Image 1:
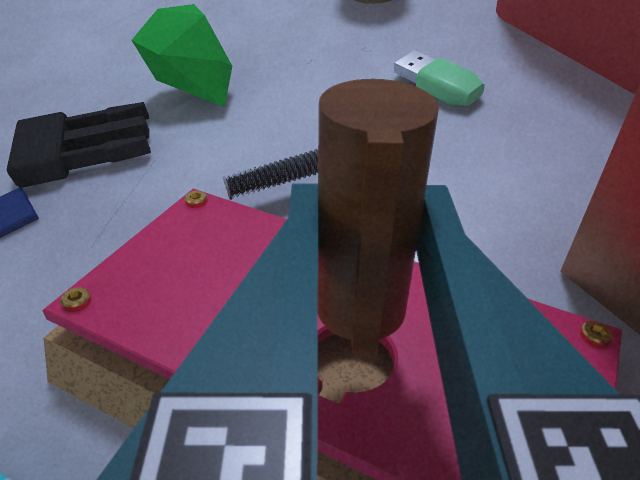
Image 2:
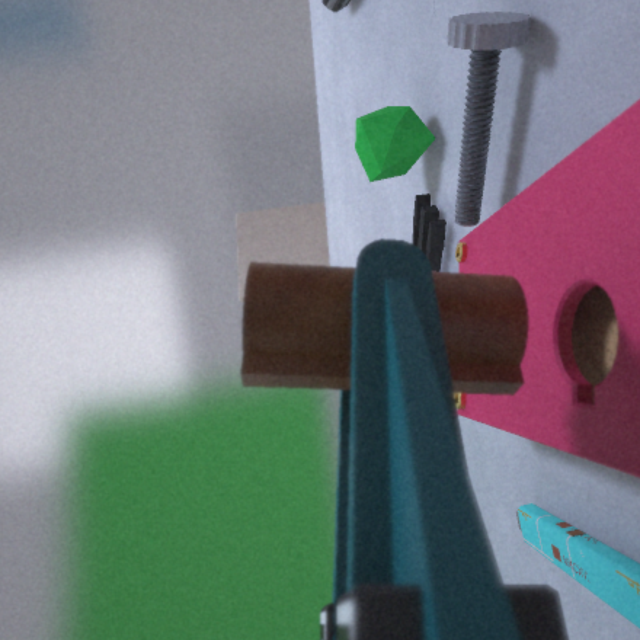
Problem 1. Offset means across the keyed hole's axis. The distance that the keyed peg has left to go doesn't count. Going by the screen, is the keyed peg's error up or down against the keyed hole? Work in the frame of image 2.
The error is up on the screen.
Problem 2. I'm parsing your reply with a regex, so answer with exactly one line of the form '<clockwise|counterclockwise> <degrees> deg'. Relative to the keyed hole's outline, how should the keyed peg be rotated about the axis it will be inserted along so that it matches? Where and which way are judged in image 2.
clockwise 27.2 deg
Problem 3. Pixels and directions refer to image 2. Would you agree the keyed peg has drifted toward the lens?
Yes
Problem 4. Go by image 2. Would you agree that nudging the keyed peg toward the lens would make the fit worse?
Yes
